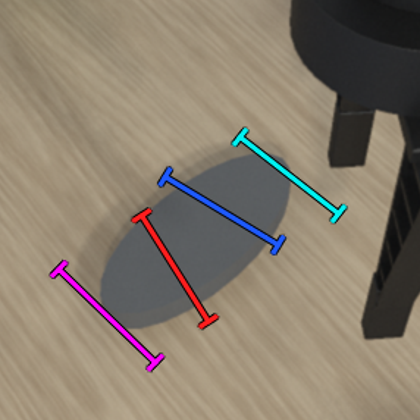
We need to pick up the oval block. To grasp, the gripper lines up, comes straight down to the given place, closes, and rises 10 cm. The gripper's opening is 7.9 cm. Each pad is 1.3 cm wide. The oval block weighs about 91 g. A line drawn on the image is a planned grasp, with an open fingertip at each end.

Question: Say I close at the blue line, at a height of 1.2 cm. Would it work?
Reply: Yes.
